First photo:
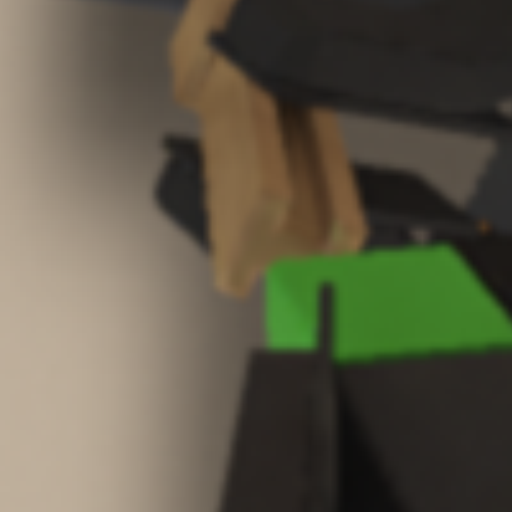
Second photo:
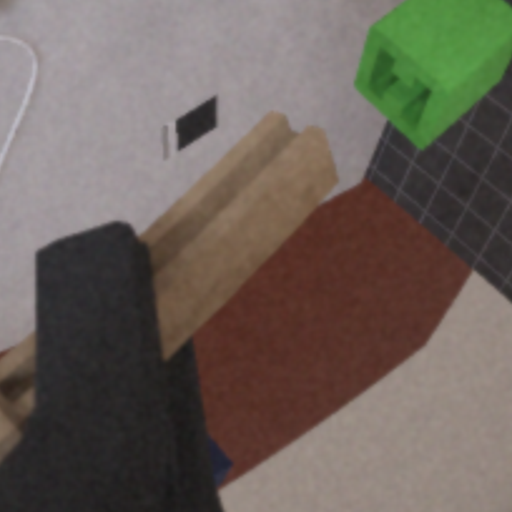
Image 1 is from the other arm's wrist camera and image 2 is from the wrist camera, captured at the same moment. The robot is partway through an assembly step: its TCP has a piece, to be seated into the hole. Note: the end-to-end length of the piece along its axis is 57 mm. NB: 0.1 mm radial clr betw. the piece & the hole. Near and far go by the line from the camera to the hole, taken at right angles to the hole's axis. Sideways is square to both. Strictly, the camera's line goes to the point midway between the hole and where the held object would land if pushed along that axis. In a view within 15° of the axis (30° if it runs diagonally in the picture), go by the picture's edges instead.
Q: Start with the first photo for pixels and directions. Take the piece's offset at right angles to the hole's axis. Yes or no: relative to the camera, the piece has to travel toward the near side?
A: No

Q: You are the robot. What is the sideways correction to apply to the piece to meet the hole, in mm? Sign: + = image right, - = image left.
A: +1 mm

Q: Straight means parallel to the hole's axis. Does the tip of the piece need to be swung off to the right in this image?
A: Yes.

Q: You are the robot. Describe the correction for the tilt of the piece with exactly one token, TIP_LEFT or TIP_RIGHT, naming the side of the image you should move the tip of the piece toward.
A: TIP_RIGHT

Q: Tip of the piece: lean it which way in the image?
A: Right
